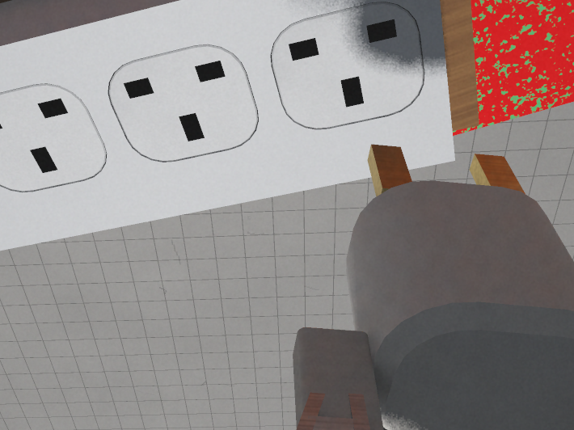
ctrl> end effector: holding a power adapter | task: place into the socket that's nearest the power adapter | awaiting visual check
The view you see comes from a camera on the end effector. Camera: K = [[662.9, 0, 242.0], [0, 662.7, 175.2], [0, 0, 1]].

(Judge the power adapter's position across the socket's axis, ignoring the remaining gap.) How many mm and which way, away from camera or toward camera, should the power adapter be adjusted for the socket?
4 mm toward the camera.

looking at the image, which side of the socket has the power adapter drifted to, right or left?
right

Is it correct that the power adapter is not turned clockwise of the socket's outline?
No

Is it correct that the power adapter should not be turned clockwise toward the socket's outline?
Yes

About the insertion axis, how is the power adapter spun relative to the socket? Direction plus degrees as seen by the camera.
CW 20.1°

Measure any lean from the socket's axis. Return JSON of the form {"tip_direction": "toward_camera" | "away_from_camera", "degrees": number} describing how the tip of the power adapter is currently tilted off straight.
{"tip_direction": "away_from_camera", "degrees": 3.6}

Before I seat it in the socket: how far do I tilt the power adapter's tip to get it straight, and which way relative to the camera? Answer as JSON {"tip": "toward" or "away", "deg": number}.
{"tip": "toward", "deg": 3.6}

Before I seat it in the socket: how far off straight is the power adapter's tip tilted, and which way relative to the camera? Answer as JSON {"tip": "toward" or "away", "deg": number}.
{"tip": "away", "deg": 3.6}
